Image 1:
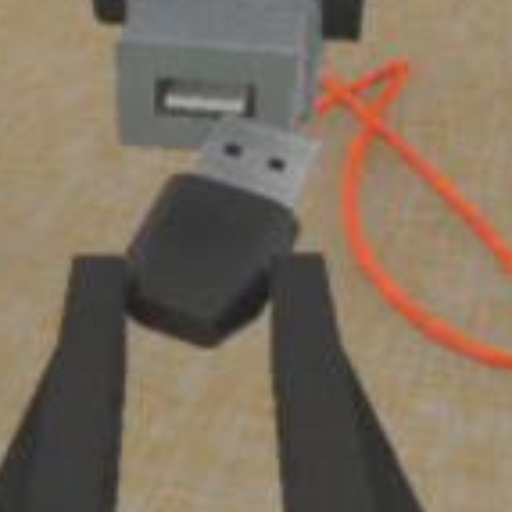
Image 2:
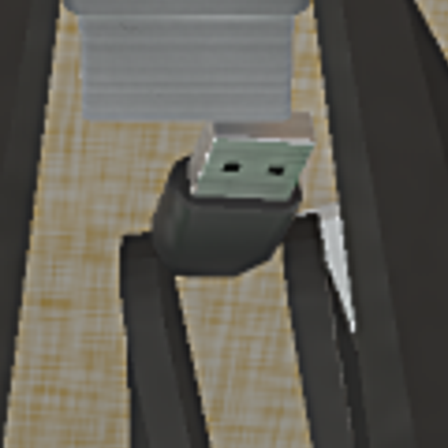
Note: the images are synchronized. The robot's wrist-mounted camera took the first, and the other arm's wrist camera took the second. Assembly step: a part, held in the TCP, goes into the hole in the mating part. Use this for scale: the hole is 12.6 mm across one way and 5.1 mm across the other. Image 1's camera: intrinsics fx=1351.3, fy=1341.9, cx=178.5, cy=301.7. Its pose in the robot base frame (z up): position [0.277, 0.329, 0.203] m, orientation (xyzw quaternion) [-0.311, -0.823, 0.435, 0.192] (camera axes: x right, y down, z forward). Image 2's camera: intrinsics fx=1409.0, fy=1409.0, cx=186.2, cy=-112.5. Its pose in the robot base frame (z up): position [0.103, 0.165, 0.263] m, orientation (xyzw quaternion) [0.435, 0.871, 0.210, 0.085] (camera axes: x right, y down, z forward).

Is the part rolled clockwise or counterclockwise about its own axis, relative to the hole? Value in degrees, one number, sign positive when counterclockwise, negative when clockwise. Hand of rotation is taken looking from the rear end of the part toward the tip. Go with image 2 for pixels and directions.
-7.2
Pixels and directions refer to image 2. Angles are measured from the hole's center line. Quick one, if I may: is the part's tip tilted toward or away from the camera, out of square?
Toward
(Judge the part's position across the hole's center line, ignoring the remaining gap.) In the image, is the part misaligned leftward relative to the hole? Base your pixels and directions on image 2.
No
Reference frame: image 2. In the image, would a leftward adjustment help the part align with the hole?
Yes
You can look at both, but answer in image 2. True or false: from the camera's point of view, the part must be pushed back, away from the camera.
False
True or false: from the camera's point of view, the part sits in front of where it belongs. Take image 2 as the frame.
False
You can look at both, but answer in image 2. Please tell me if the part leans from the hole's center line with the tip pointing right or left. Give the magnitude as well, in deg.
right, 13.6 degrees
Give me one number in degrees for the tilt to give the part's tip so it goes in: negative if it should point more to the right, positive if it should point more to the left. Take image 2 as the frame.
+13.6°
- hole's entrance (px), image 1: (204, 100)
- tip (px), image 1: (270, 138)
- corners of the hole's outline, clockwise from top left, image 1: (153, 76), (256, 84), (255, 123), (153, 115)
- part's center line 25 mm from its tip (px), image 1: (189, 290)
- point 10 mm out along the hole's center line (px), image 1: (190, 136)
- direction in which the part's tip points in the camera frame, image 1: [0.38, -0.73, 0.57]
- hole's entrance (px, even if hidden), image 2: (186, 84)
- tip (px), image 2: (264, 123)
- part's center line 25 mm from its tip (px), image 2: (211, 240)
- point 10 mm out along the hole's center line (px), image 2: (186, 157)
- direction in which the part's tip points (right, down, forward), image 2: [0.23, -0.70, -0.68]
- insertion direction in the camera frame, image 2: [0.00, -0.89, -0.45]
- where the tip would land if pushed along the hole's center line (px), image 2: (265, 77)
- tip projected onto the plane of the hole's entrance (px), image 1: (275, 115)
